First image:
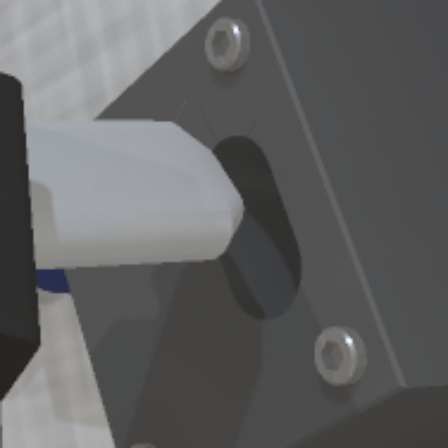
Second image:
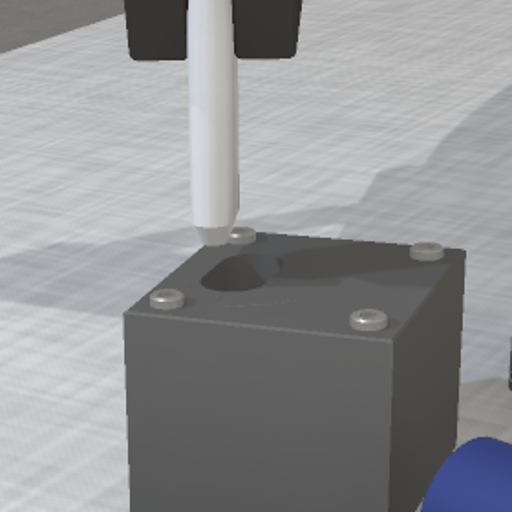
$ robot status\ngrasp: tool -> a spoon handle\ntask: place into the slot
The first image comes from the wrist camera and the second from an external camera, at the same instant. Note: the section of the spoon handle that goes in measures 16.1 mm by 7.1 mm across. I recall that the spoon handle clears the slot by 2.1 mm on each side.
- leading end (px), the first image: (215, 188)
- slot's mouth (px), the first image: (249, 226)
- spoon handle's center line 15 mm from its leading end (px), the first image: (98, 191)
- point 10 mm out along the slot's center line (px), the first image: (173, 226)
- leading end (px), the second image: (215, 238)
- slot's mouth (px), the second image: (242, 272)
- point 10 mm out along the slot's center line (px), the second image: (242, 215)
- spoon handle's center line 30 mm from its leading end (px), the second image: (213, 58)
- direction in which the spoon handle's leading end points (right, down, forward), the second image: [0.06, 0.92, 0.38]
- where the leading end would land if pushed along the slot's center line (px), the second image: (216, 274)
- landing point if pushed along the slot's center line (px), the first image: (264, 189)
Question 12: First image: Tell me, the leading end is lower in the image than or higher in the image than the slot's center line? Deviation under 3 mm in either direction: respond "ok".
higher
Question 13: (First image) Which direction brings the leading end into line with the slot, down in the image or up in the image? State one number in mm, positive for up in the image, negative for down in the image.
-3.9
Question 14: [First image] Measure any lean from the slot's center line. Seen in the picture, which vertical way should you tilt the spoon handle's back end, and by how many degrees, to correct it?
Up, 1.7°
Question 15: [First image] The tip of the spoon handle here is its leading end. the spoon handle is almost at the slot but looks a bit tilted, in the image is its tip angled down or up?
its tip is angled up.
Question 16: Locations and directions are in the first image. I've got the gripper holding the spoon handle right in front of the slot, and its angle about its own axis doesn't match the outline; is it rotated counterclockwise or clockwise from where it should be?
It's rotated 14.4° counterclockwise from where it should be.
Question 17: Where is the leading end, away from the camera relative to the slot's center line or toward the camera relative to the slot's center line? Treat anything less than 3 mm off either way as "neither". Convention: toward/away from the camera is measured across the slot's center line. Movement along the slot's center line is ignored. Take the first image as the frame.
neither
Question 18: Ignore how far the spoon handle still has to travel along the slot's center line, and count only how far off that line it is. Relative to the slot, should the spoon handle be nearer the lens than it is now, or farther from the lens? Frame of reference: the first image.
Farther
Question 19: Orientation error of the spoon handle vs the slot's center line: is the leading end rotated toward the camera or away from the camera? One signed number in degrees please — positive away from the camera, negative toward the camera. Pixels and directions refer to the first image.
2.1
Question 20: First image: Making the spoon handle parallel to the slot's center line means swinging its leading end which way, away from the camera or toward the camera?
toward
